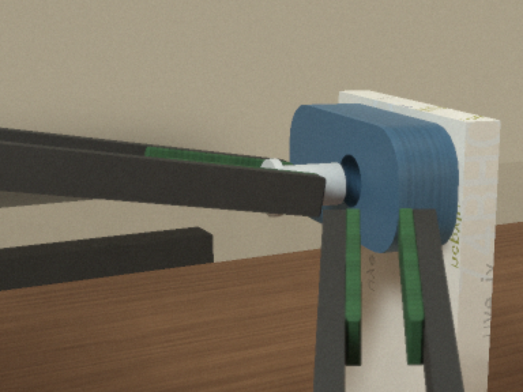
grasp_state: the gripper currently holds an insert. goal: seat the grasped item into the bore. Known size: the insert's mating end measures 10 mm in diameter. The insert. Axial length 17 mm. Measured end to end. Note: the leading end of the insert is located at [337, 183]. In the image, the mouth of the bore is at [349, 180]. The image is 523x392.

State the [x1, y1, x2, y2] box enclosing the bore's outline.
[338, 154, 361, 207]
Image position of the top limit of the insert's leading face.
[335, 162]
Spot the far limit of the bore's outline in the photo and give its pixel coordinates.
[338, 181]
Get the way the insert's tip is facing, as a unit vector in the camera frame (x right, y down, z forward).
[0.88, -0.07, 0.48]
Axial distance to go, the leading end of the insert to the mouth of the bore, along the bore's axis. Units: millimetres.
2.6 mm
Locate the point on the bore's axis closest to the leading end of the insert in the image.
[339, 181]
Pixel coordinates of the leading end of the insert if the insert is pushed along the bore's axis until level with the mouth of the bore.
[347, 182]
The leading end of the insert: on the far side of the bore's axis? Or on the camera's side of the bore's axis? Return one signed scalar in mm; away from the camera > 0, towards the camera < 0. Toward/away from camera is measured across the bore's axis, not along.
+1.5
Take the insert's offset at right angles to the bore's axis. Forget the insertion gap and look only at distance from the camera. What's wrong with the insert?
Too far from the camera.
